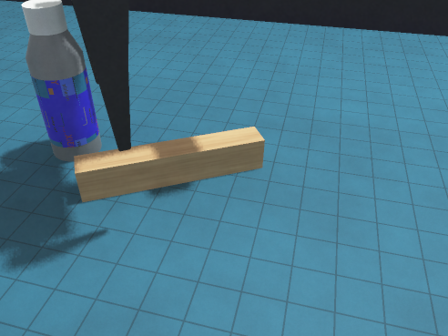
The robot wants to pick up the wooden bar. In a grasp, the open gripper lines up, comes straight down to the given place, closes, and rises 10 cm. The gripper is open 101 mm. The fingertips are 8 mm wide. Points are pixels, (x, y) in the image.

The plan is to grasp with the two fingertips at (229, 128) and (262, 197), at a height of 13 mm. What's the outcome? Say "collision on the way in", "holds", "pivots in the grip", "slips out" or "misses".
holds
